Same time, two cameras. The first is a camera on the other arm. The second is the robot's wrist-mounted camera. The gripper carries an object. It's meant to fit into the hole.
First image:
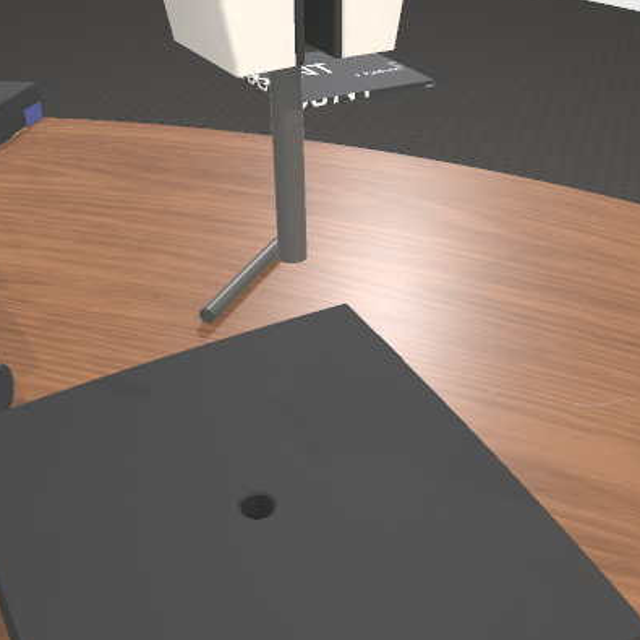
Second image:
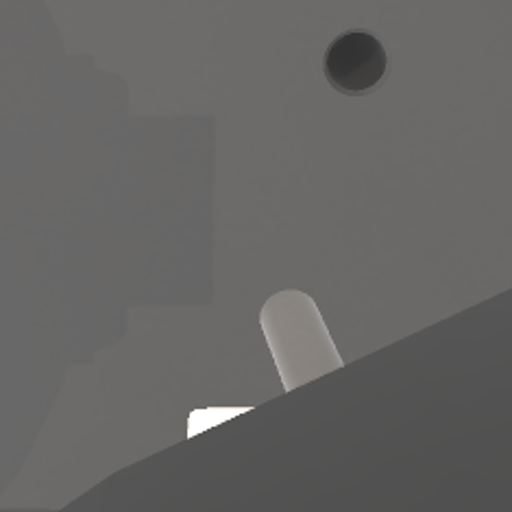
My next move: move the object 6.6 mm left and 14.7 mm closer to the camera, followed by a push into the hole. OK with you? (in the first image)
No. Tilt the object's rear end 2.3° closer to the camera, pivoting on its leading end. Then make that move, and push it straight in.
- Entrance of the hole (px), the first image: [257, 505]
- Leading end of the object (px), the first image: [292, 256]
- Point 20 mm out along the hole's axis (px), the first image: [251, 408]
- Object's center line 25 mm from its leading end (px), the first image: [286, 93]
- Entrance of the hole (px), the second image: [357, 62]
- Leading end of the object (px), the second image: [289, 317]
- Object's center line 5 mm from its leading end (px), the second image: [301, 346]
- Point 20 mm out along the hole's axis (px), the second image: [411, 119]
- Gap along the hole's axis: 36.5 mm
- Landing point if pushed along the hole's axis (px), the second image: [220, 171]
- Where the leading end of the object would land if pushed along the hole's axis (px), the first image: [295, 442]
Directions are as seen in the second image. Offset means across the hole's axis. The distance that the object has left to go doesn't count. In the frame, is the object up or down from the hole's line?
It's down from the line in the frame.
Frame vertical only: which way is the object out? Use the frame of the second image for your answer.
Toward the bottom
